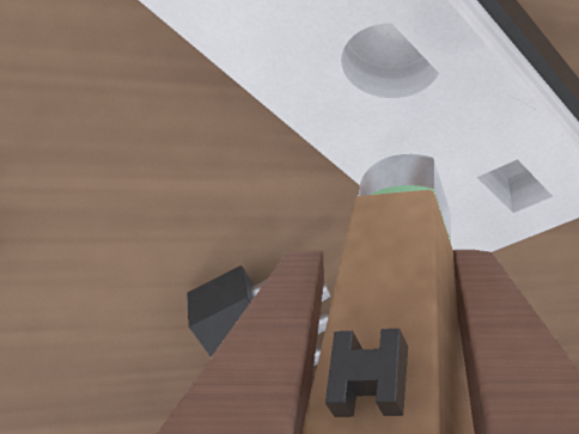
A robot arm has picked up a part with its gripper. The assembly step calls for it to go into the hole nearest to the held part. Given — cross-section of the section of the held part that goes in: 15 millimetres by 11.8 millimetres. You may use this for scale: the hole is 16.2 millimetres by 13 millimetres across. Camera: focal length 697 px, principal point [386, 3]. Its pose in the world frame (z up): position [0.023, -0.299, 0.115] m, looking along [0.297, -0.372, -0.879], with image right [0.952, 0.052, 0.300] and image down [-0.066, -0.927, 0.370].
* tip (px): [413, 186]
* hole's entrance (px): [391, 62]
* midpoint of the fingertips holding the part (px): [388, 264]
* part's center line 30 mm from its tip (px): [402, 417]
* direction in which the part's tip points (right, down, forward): [0.07, -0.63, 0.77]
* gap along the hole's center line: 20.7 mm
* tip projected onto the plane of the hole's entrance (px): [411, 84]
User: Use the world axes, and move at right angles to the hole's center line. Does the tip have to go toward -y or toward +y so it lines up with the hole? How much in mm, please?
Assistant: +y, 4.4 mm
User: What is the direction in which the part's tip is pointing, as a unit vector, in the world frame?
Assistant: [0.34, 0.30, -0.89]
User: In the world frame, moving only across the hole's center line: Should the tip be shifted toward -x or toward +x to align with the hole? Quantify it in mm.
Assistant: -x, 3.8 mm
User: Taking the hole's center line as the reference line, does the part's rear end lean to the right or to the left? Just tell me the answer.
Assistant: left
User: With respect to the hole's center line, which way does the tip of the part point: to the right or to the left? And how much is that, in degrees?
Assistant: right, 3°
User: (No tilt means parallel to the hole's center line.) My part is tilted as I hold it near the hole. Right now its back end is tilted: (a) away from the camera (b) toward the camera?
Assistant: a
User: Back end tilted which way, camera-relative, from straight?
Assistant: Away from the camera.
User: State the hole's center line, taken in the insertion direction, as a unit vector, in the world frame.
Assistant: [0.29, 0.27, -0.92]
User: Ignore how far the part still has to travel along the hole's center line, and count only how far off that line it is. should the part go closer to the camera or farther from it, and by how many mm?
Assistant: closer to the camera, 4.8 mm
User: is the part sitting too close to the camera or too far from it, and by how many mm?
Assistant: too far from the camera, 4.8 mm
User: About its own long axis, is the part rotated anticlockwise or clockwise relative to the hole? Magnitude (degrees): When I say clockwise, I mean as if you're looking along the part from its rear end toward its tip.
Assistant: clockwise, 23°
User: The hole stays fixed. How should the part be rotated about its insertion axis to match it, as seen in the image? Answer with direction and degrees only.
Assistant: counterclockwise 23 degrees
